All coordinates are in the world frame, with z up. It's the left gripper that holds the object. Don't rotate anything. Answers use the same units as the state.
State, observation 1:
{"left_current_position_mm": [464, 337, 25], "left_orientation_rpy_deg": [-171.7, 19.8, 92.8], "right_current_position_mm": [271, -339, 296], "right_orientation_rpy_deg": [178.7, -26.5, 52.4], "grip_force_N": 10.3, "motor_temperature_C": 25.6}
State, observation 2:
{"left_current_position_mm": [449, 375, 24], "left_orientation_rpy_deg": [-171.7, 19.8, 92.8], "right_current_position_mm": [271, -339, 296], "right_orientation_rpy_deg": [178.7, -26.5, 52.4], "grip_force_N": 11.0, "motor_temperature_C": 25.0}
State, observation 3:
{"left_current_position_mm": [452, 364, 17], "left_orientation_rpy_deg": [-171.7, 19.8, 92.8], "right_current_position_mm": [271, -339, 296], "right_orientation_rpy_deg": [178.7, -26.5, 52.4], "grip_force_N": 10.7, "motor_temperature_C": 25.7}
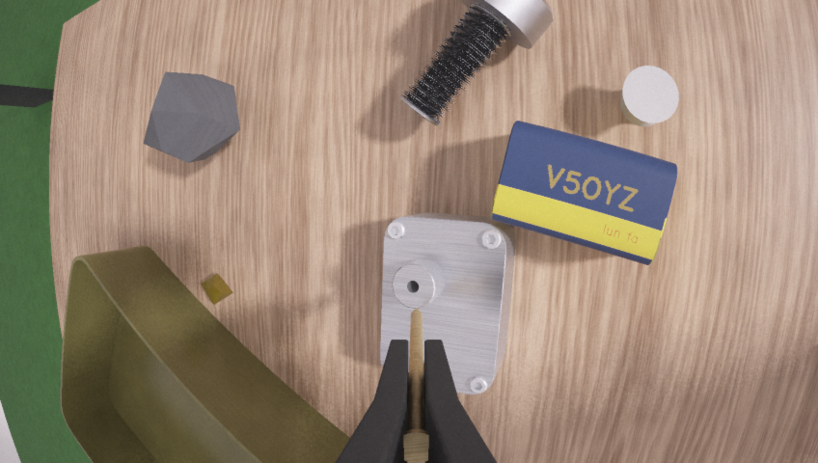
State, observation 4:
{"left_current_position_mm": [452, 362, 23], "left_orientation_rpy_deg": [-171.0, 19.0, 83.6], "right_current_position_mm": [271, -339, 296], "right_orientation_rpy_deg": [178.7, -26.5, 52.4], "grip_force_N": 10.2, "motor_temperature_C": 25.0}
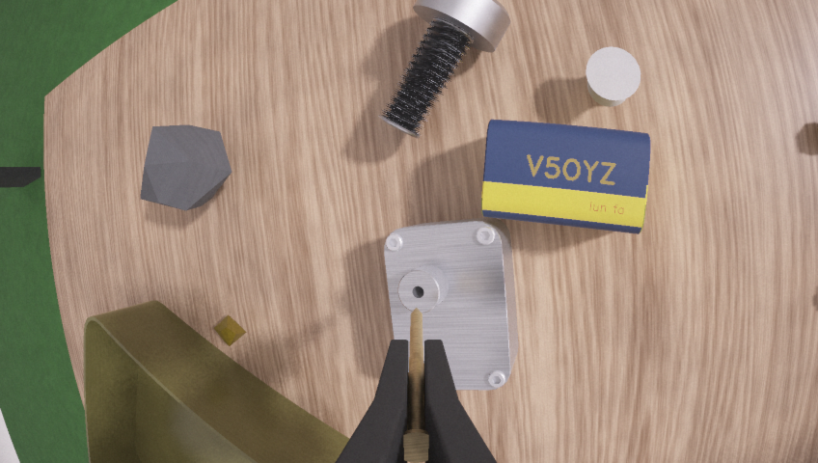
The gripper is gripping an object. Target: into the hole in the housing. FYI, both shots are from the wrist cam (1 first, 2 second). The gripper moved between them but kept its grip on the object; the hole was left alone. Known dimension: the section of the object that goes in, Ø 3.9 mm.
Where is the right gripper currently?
[271, -339, 296]
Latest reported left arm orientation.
[-171.0, 19.0, 83.6]
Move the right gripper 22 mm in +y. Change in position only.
[0, 22, 0]
